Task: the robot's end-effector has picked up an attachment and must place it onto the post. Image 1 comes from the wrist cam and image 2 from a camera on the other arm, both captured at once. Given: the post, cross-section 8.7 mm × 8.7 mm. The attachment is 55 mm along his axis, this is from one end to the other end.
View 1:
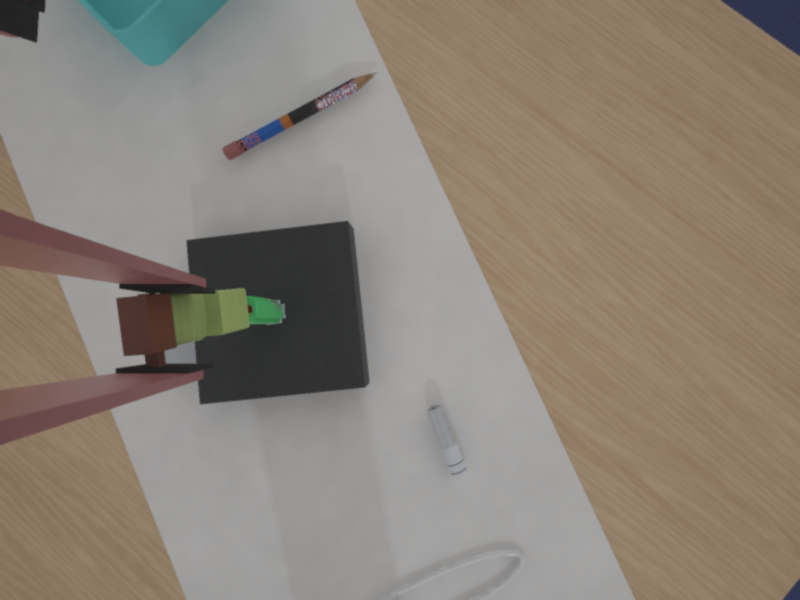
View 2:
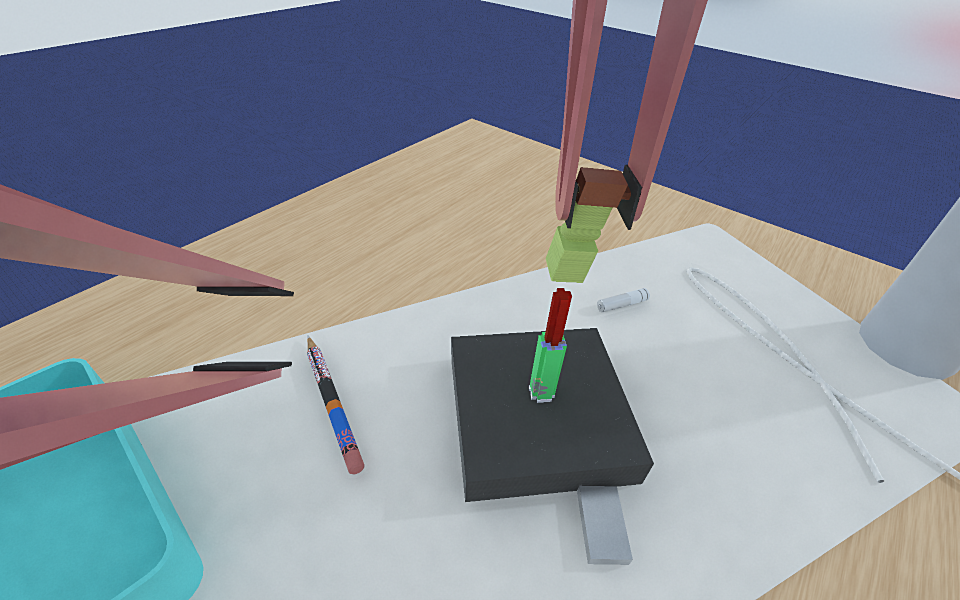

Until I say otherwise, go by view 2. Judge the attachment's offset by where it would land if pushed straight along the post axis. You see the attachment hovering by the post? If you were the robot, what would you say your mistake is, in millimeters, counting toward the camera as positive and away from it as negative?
-10 mm

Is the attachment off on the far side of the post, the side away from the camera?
Yes

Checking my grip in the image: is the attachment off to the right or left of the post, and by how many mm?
Left, 2 mm

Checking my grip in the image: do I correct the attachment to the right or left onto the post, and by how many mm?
Right, 2 mm

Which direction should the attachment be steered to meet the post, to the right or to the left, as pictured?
It should be steered to the right.

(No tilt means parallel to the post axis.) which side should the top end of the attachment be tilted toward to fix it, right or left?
left

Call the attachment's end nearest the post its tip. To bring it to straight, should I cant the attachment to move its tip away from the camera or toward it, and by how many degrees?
Tip toward the camera, 4°

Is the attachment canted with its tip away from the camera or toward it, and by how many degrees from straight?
Tip away from the camera, 4°

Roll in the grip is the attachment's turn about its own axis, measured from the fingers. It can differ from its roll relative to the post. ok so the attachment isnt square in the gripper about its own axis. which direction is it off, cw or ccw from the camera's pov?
ccw

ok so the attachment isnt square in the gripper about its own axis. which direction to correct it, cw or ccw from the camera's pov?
cw
